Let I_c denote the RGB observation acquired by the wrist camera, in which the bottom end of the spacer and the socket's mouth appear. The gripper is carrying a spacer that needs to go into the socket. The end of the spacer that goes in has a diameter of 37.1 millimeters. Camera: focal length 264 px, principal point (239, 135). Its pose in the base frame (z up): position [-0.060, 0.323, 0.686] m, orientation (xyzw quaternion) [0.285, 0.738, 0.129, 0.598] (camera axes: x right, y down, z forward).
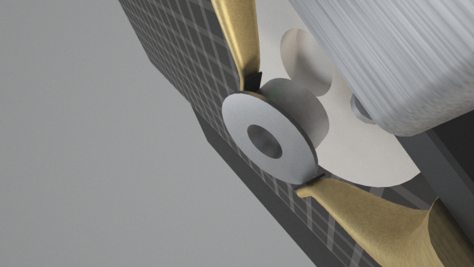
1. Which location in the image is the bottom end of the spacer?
(292, 112)

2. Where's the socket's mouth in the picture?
(303, 64)

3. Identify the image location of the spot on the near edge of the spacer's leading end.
(317, 98)

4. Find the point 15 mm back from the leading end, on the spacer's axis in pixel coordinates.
(273, 132)

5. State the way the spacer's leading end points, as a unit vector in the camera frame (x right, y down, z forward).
[0.66, -0.63, 0.41]

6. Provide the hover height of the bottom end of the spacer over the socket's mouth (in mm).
25.3

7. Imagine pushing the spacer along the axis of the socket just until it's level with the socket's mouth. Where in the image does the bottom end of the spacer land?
(331, 86)

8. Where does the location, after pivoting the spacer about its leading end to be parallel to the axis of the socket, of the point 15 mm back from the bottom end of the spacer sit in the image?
(267, 129)

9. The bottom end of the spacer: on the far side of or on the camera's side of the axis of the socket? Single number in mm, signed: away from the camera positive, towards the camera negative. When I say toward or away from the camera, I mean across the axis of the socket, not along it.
-10.0

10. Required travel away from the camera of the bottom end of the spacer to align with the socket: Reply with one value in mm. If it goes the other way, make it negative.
10.0

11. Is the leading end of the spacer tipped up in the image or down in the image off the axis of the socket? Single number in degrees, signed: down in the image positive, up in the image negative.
-9

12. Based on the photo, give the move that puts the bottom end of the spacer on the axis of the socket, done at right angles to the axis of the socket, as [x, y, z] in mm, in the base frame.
[6.7, -18.5, 0.0]

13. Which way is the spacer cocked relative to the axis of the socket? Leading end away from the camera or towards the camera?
Away

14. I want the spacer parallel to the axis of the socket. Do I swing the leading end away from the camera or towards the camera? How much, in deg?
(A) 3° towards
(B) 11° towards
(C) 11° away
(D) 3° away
B

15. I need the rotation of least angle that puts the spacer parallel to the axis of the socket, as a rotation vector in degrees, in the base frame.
[11, 9, 0]

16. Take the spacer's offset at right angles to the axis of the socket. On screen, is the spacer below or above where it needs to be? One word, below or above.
below

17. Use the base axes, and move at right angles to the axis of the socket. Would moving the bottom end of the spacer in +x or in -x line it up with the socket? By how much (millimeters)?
6.7 mm +x

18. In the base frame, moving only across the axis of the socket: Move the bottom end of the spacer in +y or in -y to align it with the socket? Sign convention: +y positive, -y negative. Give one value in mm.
-18.5
